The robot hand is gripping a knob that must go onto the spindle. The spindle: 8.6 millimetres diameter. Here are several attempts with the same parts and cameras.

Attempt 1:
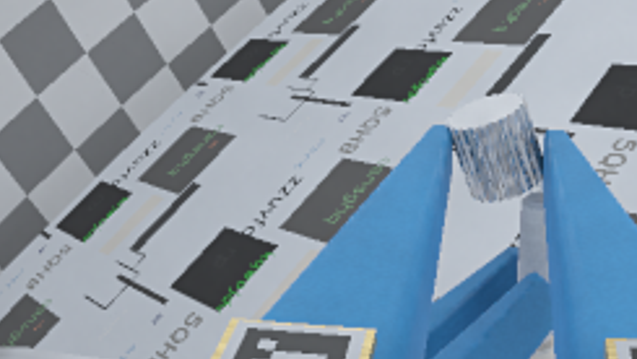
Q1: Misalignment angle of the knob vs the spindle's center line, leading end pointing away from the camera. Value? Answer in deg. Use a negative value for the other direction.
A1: 4
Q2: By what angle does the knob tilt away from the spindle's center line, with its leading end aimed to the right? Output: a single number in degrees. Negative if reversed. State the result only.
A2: 20
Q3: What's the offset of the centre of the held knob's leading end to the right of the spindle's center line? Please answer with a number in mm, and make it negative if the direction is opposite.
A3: -7.1

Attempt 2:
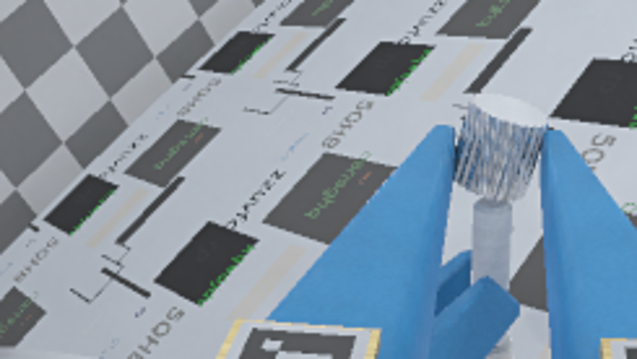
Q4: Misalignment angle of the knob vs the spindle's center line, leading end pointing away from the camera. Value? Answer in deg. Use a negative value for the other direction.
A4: 1
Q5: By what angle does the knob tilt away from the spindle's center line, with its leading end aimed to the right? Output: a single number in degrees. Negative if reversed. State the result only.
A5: -15
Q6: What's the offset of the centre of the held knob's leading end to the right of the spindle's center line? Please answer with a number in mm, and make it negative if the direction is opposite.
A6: -1.4
